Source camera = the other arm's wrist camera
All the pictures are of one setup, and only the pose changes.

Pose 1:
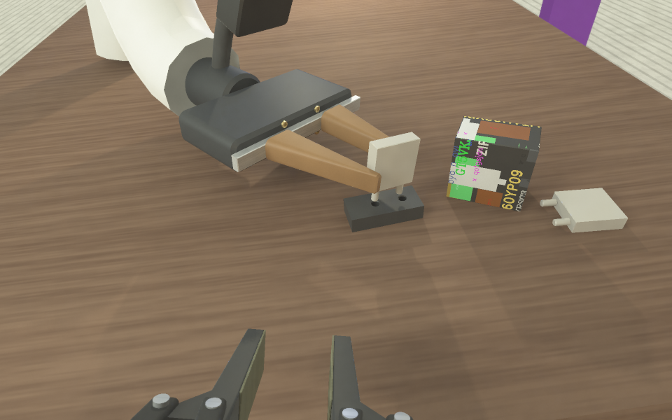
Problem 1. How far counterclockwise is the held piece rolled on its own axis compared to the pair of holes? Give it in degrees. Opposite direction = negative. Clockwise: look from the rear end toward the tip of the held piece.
+14
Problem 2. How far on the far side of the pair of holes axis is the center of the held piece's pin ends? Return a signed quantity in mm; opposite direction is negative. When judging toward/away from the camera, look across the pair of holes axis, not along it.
-2.2
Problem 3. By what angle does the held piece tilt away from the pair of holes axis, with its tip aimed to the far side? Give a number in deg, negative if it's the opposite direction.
-2
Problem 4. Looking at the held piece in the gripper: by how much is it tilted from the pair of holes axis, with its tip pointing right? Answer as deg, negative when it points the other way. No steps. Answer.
-6
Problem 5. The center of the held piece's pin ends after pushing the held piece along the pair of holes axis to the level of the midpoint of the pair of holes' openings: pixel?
(386, 202)

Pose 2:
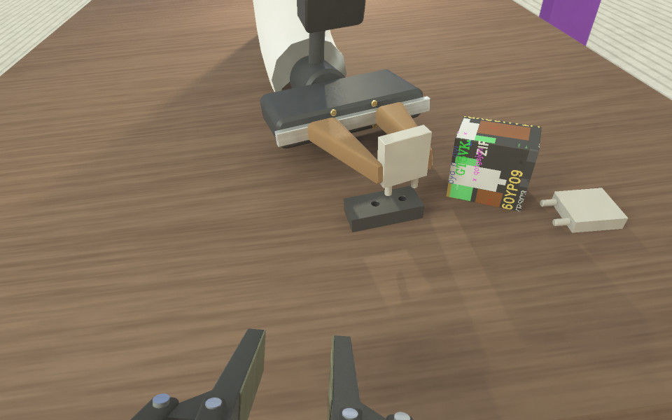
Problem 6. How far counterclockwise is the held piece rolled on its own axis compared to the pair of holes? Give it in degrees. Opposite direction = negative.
+8
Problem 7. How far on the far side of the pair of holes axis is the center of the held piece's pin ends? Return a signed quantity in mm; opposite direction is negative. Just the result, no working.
-1.9
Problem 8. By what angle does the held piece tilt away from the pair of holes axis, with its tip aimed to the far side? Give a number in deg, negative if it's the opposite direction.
+1
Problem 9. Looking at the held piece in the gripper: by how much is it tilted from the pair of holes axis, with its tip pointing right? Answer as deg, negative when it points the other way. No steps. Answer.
0
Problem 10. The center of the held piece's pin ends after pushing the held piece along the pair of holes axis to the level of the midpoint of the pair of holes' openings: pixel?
(400, 203)

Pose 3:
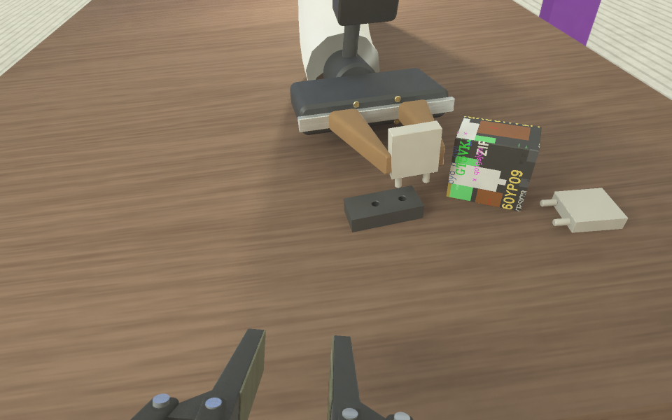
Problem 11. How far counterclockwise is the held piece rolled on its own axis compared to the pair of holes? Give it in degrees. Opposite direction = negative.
-3
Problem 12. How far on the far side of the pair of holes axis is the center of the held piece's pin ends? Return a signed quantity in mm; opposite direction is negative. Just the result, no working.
+6.5
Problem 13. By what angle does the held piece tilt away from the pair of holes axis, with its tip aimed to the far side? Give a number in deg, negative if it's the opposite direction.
+1
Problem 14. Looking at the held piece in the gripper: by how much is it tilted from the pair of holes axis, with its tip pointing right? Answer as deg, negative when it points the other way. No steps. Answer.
+1
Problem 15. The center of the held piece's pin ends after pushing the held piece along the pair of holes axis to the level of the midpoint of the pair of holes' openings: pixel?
(411, 195)

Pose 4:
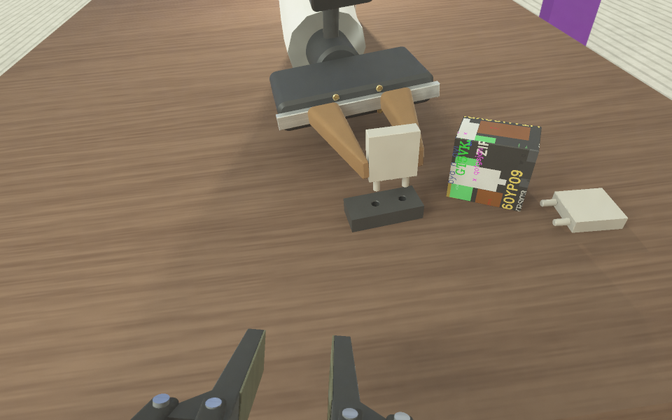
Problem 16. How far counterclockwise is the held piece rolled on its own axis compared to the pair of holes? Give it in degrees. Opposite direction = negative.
-4
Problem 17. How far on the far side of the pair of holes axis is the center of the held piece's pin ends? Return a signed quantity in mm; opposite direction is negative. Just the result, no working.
-3.3
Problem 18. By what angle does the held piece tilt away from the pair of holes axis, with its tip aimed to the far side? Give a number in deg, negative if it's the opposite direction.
0
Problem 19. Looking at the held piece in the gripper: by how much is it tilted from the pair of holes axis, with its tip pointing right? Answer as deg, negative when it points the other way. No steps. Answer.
0
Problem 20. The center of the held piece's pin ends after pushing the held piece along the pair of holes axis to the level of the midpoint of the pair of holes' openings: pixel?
(390, 203)

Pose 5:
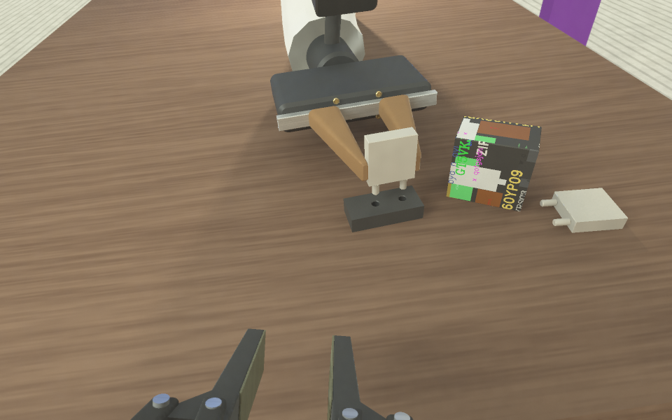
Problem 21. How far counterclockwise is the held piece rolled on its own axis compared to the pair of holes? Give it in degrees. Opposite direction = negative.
0
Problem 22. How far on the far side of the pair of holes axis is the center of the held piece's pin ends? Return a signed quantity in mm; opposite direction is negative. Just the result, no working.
0.0
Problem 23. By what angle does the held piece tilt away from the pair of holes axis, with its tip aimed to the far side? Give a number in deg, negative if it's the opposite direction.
0
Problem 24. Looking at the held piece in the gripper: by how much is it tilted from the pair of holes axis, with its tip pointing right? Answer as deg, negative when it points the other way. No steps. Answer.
0
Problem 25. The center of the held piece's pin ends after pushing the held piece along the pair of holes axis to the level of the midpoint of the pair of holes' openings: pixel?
(388, 200)

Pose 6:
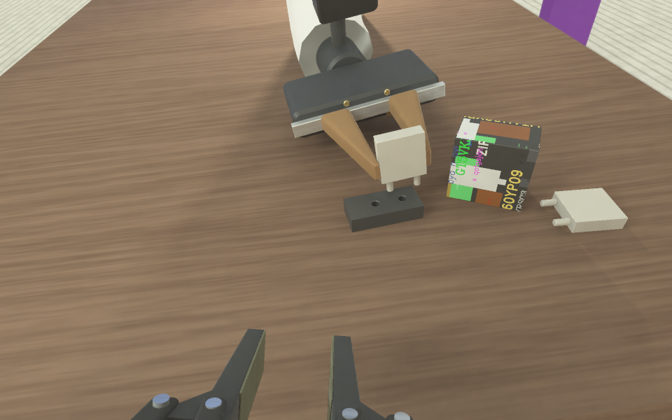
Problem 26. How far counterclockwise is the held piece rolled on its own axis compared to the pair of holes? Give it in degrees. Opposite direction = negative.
-5
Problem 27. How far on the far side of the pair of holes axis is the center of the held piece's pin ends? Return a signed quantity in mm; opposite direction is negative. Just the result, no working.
+11.8
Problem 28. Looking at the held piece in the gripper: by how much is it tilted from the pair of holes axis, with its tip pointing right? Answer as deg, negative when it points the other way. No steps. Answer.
+7
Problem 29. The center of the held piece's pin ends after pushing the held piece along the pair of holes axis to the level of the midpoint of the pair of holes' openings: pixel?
(403, 190)
